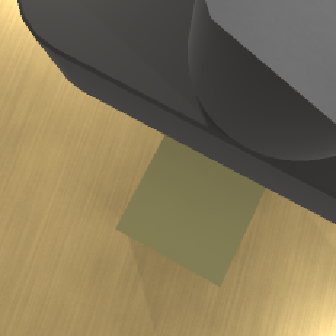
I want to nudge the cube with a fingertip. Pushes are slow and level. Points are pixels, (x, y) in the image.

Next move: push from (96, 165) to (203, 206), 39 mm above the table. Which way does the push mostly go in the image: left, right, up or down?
right

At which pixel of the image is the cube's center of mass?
(189, 203)

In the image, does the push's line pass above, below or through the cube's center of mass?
Through it

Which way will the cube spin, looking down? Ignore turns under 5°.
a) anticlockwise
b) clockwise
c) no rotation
c
